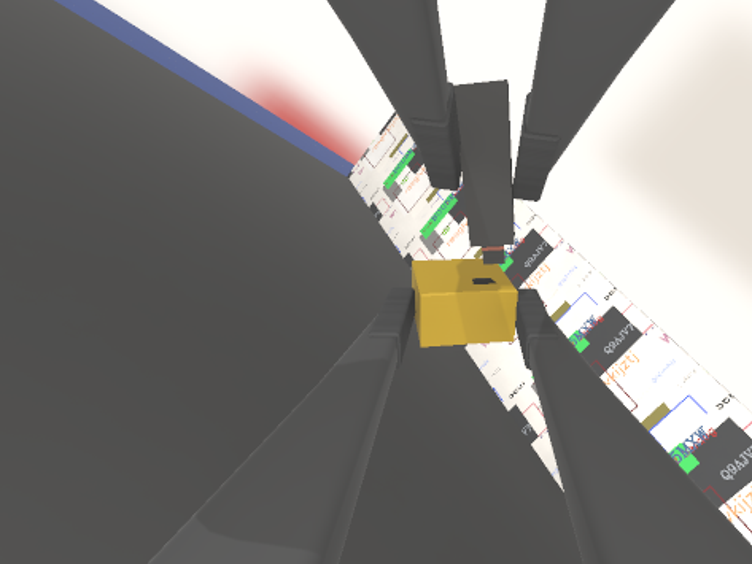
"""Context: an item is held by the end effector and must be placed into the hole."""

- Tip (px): (494, 262)
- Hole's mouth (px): (483, 281)
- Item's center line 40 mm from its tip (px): (482, 103)
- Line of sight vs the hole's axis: 69 degrees
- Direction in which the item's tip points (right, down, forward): [0.09, 0.92, 0.38]
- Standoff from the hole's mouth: 8 mm
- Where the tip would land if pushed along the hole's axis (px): (493, 288)
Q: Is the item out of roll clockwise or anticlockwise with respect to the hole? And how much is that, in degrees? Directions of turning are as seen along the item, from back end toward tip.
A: Can't tell exactly from this view: somewhere between 35 degrees clockwise and 1 degree clockwise. A closer look or another angle would help.
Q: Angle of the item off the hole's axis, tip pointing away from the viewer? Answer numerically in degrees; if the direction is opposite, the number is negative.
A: -1
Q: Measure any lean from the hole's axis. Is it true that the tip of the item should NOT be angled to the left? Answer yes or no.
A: no
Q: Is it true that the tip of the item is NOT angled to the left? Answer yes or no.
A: yes
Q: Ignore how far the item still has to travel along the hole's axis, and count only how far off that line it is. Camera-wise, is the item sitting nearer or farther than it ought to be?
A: nearer
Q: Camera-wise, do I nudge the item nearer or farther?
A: farther
